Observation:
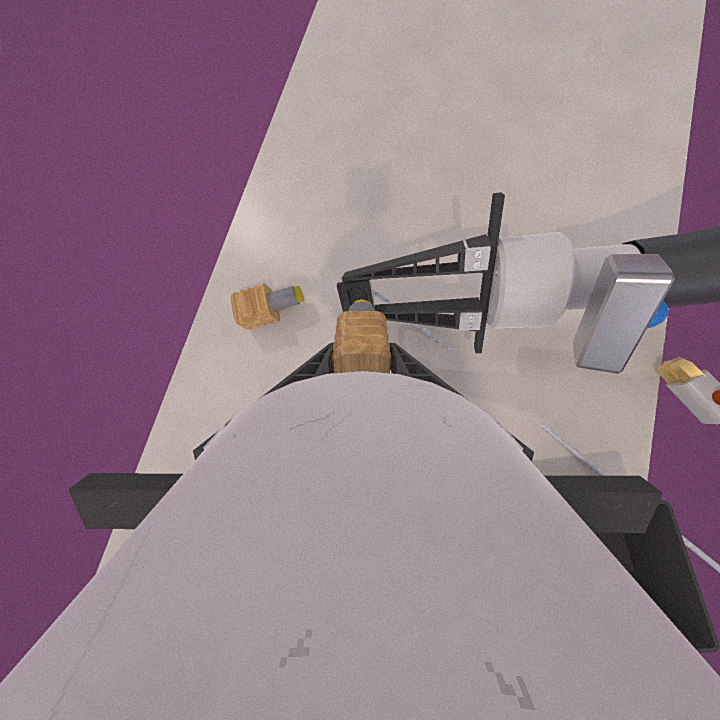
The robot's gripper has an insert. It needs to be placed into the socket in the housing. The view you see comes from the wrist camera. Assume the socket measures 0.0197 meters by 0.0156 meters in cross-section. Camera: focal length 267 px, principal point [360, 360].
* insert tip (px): [361, 309]
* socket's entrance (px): [355, 298]
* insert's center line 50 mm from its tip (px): [361, 348]
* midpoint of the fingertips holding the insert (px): [362, 352]
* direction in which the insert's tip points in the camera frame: [0.00, -0.66, 0.75]
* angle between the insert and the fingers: 23°
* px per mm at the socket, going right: 1.1
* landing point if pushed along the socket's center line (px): [363, 294]
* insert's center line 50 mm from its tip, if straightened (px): [357, 344]
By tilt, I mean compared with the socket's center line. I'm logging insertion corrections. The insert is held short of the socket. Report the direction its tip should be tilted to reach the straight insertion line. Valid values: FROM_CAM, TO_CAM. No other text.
FROM_CAM
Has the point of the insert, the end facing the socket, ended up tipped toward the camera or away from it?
Toward the camera
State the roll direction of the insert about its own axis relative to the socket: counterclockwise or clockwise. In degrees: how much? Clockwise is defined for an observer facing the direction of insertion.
clockwise, 10°
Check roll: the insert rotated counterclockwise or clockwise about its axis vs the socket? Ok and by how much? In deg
clockwise, 10°
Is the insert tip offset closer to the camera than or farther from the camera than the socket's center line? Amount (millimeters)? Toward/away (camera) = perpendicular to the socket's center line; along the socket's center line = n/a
closer, 5 mm
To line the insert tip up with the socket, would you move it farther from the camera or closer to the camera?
farther
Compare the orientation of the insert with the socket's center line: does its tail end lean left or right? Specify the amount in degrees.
right, 4°
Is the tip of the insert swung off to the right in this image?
No.
